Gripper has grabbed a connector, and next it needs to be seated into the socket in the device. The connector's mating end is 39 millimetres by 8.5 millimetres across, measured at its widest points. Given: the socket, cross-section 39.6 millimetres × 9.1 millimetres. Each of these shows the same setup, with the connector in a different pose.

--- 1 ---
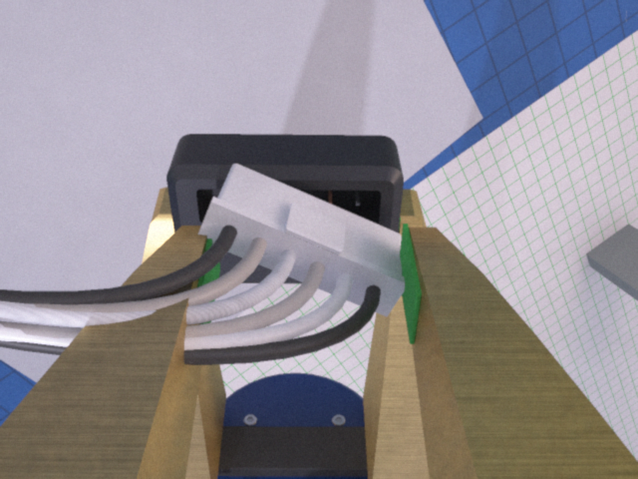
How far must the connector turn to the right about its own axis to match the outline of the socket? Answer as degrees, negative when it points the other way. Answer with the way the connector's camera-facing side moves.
-23
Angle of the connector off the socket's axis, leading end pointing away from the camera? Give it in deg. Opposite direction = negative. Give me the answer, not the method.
4
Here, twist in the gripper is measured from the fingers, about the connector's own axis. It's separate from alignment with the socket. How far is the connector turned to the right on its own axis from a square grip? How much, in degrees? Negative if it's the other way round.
23
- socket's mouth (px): (289, 207)

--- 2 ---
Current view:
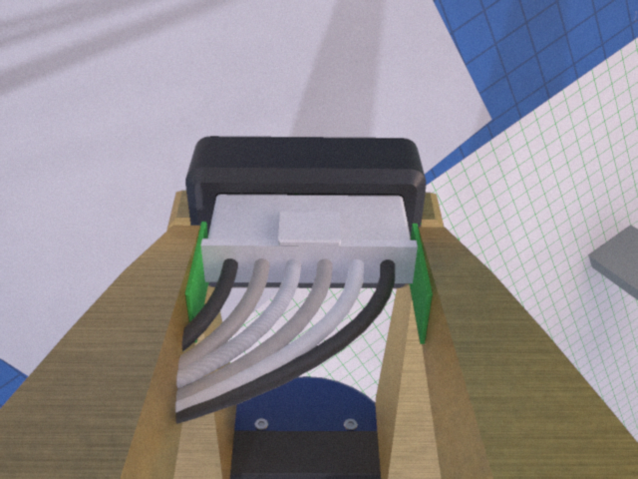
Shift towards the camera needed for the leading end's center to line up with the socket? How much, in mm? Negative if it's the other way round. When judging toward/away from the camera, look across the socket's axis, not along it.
0.0
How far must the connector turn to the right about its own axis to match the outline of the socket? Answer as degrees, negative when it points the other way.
0
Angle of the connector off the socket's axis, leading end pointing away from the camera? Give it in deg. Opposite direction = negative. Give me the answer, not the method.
0
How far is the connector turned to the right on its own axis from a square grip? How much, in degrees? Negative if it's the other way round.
0
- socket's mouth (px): (309, 211)

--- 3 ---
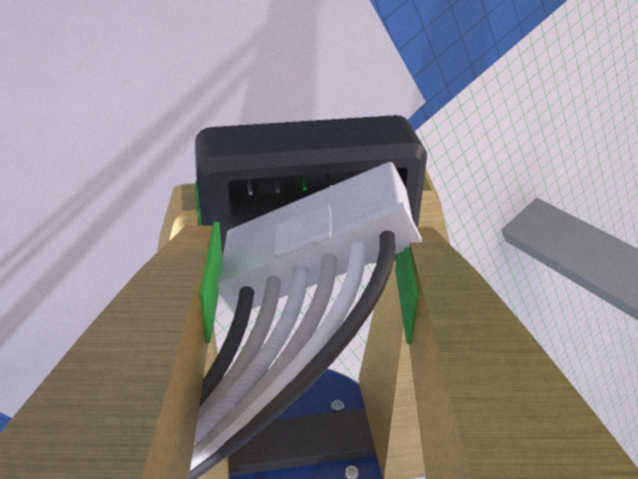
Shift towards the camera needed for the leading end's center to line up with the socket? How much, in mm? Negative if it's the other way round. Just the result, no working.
0.6
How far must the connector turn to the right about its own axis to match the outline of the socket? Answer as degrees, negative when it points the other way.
27
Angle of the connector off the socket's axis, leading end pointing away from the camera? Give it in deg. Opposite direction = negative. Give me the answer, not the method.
2
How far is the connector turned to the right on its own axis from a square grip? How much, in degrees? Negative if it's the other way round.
-27
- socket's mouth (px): (319, 191)

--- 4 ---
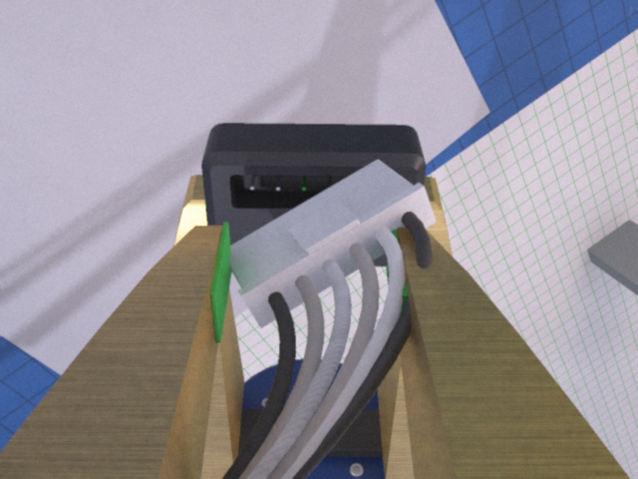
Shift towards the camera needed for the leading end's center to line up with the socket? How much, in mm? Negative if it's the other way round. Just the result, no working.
-0.9
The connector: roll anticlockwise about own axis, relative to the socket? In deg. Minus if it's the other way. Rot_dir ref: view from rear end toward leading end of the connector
22
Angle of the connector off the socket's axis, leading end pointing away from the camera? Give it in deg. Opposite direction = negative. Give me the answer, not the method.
9
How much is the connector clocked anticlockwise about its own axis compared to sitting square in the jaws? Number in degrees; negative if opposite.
24
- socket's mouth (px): (317, 192)

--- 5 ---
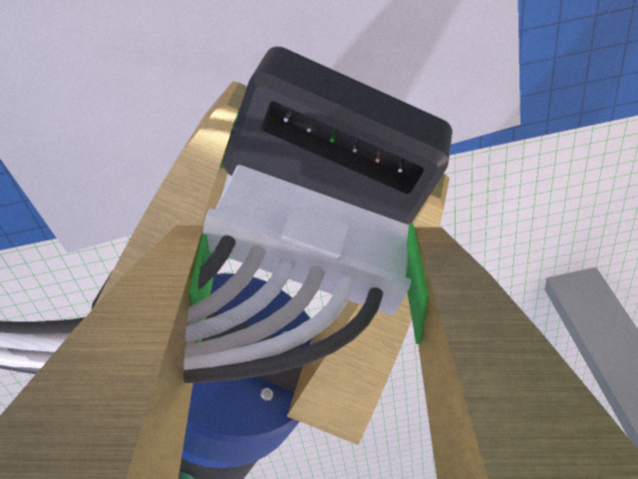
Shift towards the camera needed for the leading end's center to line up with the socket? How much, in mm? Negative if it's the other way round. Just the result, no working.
0.2
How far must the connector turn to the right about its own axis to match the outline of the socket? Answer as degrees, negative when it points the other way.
4
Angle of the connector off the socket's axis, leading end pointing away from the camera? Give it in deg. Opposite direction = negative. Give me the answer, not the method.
1
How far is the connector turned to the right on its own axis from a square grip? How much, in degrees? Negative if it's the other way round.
15
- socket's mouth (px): (342, 148)

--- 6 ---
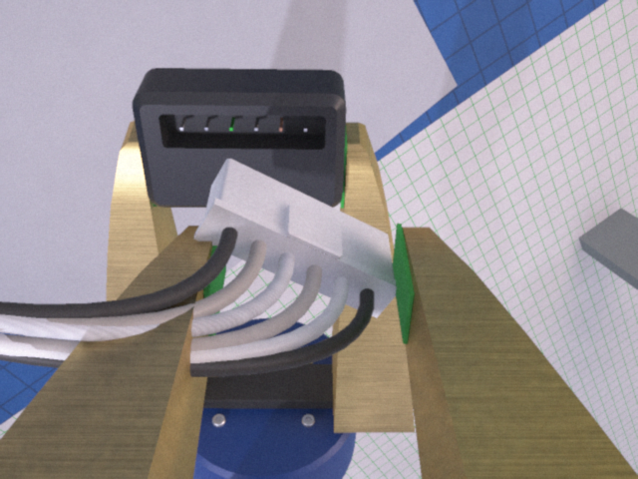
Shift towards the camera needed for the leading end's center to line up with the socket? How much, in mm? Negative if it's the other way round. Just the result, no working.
2.9
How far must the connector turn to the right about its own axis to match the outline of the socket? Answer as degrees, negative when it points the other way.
-29
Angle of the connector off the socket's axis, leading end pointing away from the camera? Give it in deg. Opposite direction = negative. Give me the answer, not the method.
1
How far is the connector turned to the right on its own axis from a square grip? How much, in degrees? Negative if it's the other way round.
29
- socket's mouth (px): (243, 132)

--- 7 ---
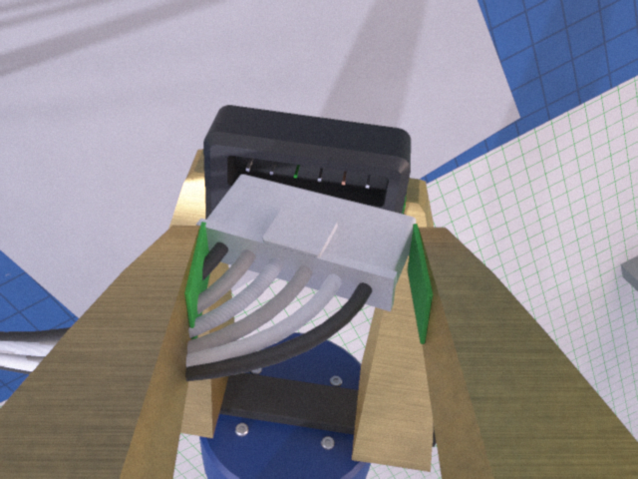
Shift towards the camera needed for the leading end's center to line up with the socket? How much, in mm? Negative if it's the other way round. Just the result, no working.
-9.2
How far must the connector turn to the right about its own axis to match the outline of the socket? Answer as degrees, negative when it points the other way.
4
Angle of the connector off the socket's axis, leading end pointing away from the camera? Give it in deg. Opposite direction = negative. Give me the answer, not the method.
-7
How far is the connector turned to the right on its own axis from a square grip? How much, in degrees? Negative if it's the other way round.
-1
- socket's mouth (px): (306, 181)

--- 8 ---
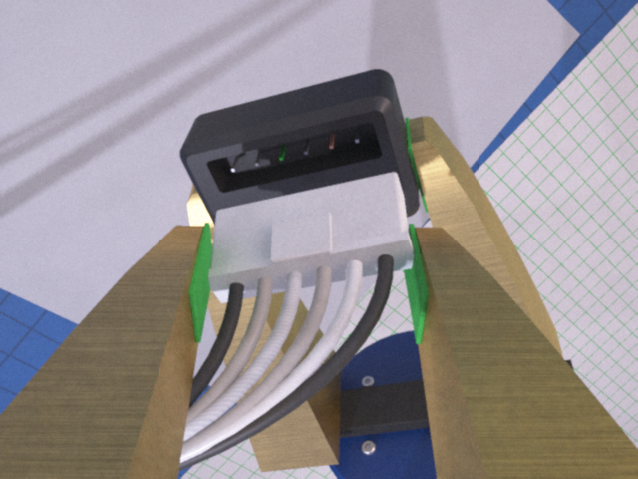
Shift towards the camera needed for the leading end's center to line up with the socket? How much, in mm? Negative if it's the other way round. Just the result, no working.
1.0
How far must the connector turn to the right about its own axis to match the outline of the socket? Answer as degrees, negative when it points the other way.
-1
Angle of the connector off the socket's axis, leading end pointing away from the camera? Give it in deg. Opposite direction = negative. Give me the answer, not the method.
-11
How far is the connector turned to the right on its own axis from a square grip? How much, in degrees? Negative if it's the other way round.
-18
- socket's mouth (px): (292, 159)
